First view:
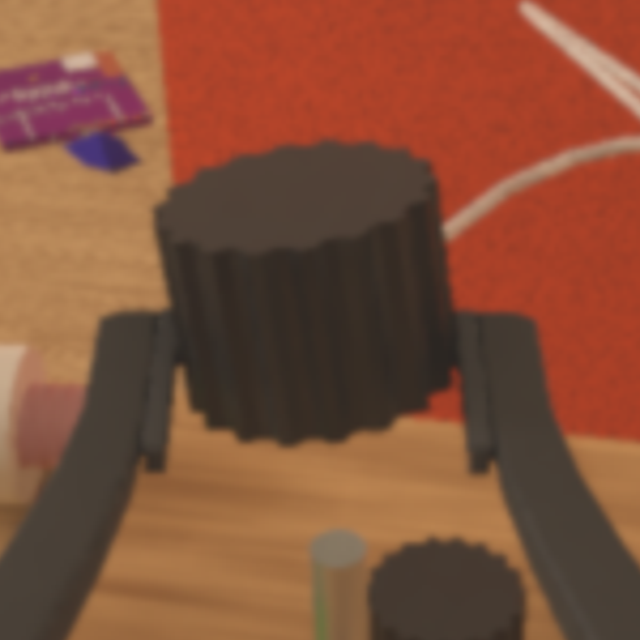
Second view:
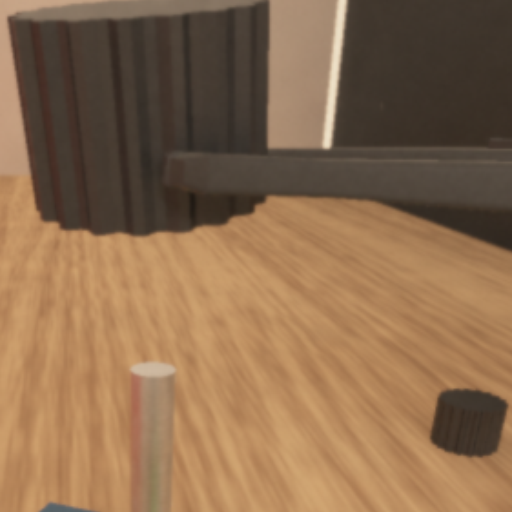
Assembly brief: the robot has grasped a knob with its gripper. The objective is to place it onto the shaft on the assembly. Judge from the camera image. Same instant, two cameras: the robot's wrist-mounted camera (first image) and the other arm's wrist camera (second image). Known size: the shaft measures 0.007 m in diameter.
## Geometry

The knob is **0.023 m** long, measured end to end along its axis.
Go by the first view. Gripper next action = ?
Tilt the knob's back end 6° right and 7° to the near side, pivoting on its lower end. Move the knob 0.9 mm right and 1.0 mm to the near side. Then slide it straight on.
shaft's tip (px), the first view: [337, 547]
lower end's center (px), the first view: [323, 376]
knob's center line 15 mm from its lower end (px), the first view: [304, 258]
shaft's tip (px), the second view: [153, 369]
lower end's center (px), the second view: [151, 200]
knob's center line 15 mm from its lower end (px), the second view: [143, 80]
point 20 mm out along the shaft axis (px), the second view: [155, 235]
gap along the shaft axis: 25.0 mm
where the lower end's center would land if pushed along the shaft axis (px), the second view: [149, 371]
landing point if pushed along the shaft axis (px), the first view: [330, 542]
